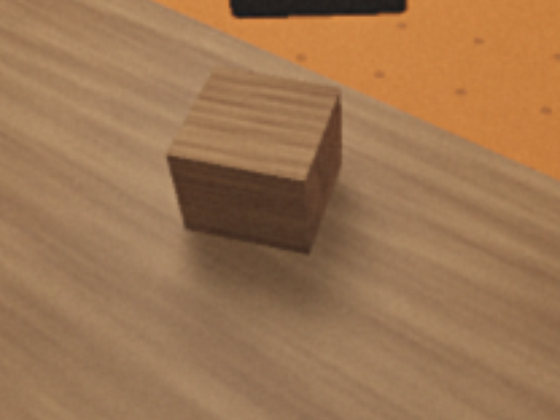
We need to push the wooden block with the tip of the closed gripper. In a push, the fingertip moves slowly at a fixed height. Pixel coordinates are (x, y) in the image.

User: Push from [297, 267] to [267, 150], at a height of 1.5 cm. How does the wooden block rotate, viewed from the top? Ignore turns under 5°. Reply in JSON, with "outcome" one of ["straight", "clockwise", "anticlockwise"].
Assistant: {"outcome": "anticlockwise"}
